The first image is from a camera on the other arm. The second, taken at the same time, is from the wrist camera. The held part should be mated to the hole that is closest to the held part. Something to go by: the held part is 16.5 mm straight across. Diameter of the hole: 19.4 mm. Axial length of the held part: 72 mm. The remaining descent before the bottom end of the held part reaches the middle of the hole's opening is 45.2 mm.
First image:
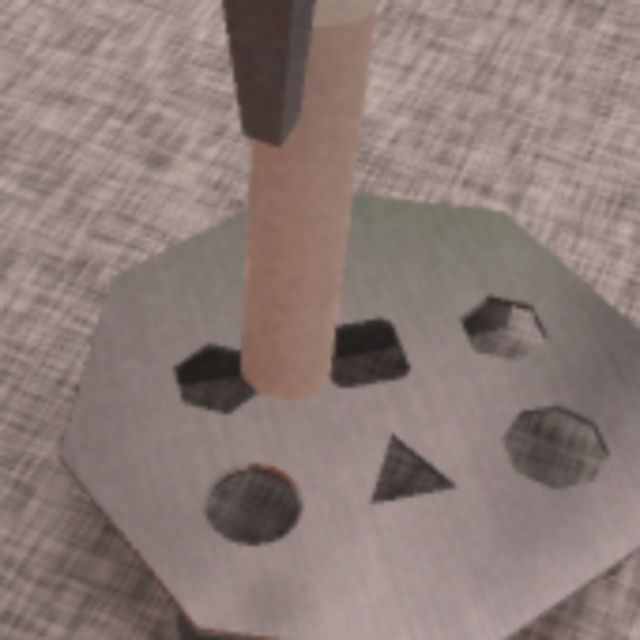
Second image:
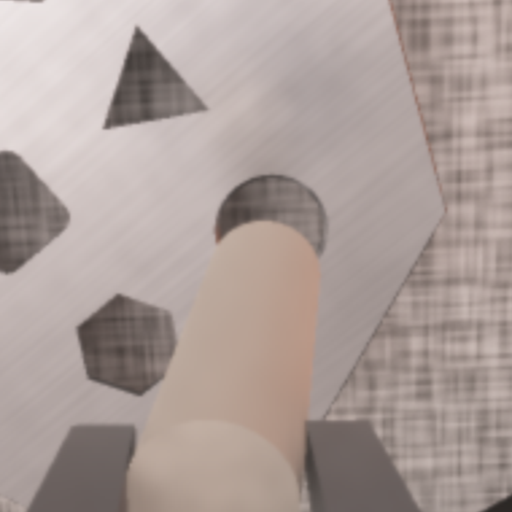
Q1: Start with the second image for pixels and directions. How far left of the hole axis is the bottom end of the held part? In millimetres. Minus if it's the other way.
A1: 2.2
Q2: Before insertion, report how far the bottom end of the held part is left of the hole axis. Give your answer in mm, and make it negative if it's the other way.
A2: 2.2
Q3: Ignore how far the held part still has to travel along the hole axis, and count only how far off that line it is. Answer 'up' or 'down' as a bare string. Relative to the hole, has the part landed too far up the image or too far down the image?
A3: up
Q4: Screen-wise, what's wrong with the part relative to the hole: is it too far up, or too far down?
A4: It's too far up on the screen.
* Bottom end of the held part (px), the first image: (285, 366)
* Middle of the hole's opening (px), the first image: (253, 503)
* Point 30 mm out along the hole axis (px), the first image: (254, 415)
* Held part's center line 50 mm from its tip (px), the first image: (306, 131)
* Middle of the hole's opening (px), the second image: (271, 230)
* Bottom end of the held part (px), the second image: (264, 275)
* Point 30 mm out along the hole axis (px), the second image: (275, 278)
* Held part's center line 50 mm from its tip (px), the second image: (233, 407)
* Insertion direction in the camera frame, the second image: [0.02, -0.33, 0.94]
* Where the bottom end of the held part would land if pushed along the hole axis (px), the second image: (260, 203)
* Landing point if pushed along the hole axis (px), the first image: (279, 505)
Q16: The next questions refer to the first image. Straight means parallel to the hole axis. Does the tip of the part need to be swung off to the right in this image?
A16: Yes.
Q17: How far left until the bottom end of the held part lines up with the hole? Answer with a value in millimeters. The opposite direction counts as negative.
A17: 5.6
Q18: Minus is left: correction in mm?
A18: -5.6 mm
